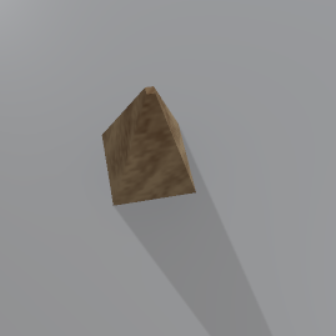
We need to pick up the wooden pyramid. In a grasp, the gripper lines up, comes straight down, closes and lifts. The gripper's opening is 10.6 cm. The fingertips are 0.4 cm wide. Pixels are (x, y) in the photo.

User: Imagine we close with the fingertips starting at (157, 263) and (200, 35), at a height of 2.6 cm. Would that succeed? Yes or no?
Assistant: No
